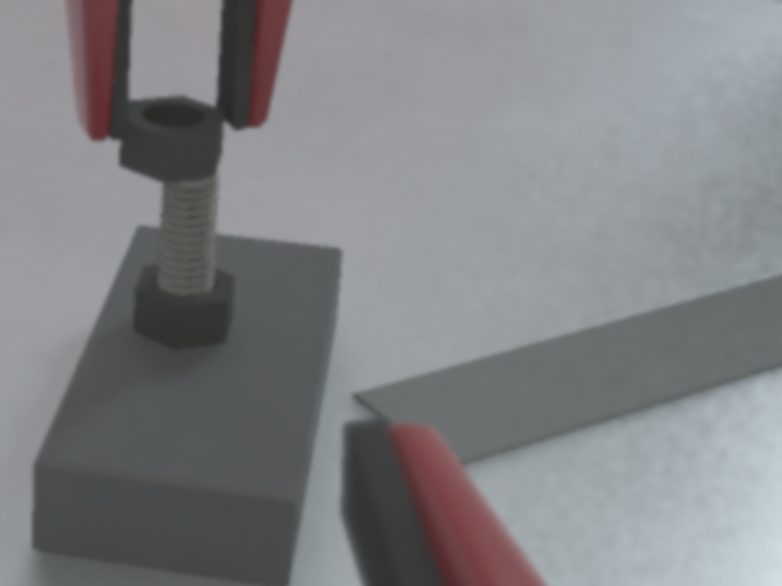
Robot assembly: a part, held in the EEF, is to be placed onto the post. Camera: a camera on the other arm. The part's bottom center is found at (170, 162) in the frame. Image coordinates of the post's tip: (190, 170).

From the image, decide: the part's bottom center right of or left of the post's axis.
Left
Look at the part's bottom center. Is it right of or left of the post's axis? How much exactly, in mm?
Left, 2.7 mm
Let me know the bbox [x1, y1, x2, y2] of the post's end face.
[162, 159, 219, 182]
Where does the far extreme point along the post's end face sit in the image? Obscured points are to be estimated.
(191, 159)
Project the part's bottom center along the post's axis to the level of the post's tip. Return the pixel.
(170, 172)
